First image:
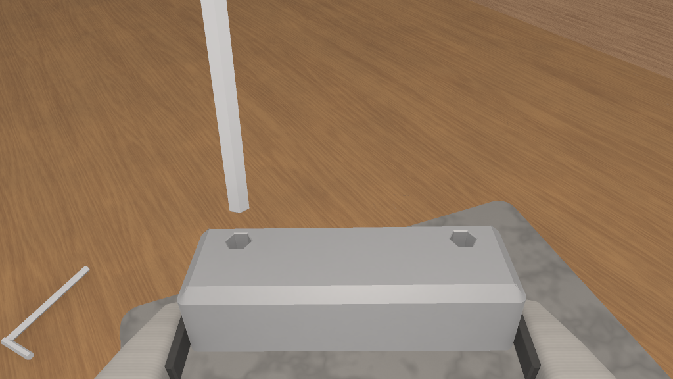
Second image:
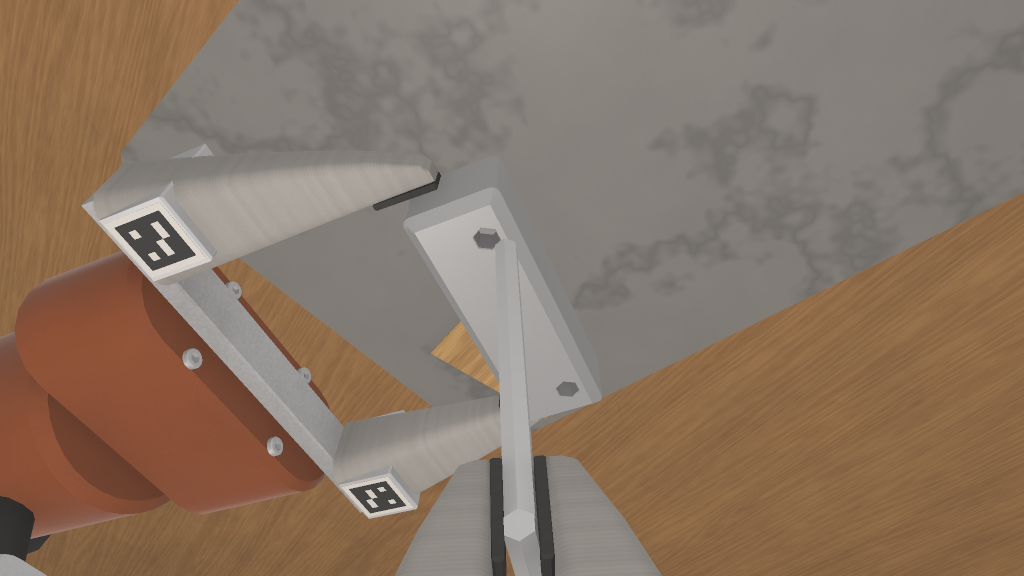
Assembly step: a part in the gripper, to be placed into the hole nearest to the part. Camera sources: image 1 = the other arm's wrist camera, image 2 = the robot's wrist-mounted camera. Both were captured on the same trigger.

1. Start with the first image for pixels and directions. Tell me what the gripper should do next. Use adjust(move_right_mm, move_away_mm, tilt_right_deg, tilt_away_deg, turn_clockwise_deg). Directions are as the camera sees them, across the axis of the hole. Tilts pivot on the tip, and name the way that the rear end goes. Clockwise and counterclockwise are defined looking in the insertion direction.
adjust(-1.3, -4.1, -2, -1, -14)
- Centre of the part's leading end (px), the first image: (239, 207)
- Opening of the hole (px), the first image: (238, 240)
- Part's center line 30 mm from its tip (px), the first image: (221, 65)
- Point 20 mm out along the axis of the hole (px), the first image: (222, 157)
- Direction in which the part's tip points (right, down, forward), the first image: [-0.01, 0.84, 0.54]
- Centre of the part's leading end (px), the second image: (506, 247)
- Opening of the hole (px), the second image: (486, 239)
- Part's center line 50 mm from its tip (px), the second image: (517, 451)
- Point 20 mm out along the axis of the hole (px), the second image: (482, 300)
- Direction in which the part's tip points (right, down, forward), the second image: [-0.04, -0.61, 0.79]
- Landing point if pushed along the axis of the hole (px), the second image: (506, 232)
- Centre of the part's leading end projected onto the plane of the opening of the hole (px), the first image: (242, 227)
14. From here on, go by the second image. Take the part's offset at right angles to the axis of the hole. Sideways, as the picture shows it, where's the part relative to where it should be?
Too far right
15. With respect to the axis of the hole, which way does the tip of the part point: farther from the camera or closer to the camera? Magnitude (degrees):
Closer, 1°
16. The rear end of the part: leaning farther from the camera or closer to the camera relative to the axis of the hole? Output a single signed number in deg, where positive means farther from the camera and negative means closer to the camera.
1
